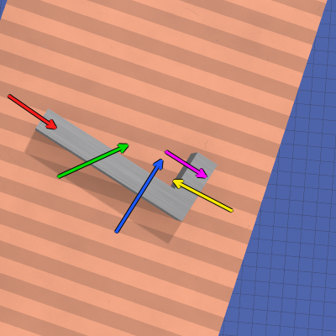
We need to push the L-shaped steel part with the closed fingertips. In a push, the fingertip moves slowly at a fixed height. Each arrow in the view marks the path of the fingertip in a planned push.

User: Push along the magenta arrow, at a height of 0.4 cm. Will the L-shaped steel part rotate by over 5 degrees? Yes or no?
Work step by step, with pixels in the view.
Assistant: The push goes from (166, 151) to (204, 176).
In the view, it goes mostly right.
The center of mass is at (129, 167).
The push's line passes above the center of mass.
Pushing right, above the center of mass, turns it clockwise.
Answer: Yes
